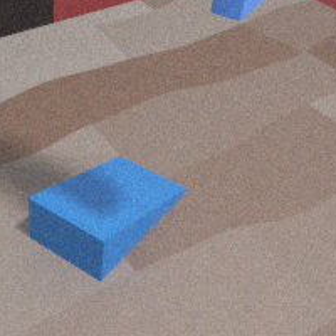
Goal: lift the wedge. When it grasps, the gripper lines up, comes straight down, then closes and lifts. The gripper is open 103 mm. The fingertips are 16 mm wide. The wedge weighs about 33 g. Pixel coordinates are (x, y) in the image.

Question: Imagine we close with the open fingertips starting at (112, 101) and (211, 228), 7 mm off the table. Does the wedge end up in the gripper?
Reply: No.
